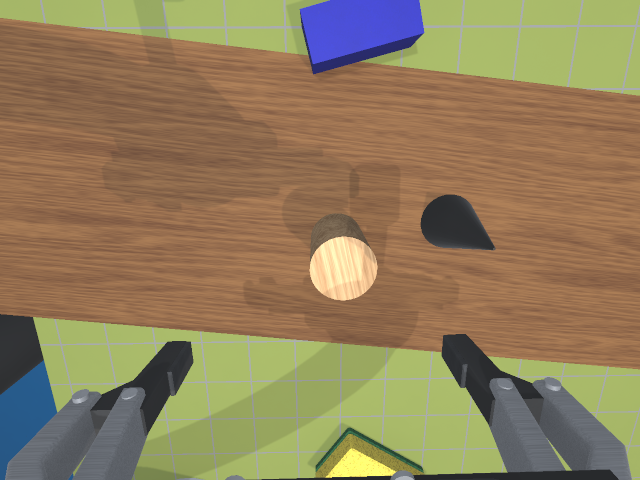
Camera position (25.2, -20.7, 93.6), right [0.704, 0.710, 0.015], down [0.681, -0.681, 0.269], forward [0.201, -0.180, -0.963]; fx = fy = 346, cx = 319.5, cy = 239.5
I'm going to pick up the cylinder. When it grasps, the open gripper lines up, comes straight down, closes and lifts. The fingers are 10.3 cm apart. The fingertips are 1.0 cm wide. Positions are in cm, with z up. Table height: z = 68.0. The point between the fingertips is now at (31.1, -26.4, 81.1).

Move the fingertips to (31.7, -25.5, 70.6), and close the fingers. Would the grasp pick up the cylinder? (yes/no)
yes

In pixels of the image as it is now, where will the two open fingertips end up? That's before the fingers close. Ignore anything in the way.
(259, 262) and (406, 259)

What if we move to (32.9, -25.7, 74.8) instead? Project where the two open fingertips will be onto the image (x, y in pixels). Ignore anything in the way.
(260, 301) and (432, 297)

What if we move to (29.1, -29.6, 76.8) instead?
(152, 319) and (344, 315)
